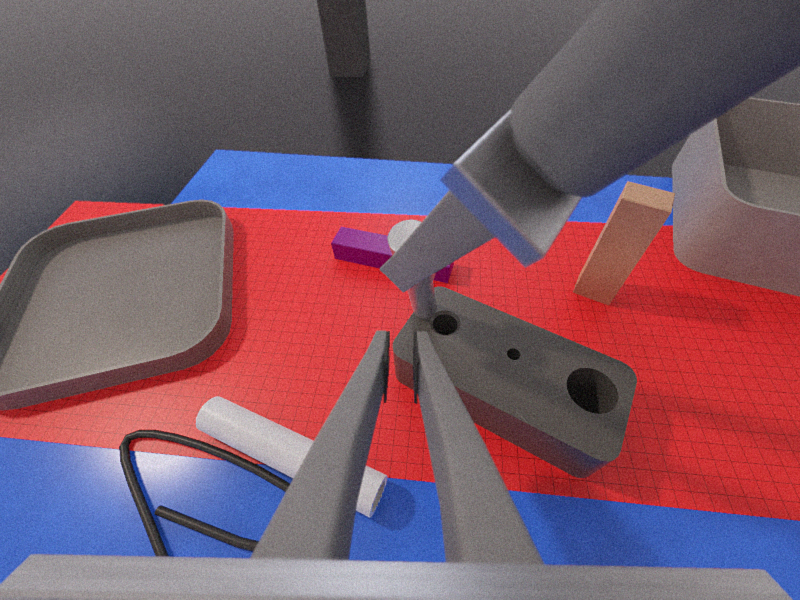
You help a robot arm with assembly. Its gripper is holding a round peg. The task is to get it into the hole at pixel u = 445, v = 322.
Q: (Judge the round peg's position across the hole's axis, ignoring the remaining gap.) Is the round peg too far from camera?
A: Yes

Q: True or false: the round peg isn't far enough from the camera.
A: False

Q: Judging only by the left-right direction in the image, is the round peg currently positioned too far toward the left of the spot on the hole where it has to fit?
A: Yes

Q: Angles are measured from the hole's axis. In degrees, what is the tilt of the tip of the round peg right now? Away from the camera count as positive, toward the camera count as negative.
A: +10°

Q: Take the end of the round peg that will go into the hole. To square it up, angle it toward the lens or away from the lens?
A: Toward the lens

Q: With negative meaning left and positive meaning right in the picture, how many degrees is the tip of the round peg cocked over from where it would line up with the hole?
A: 6°

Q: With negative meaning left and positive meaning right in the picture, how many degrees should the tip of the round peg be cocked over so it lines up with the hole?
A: -6°
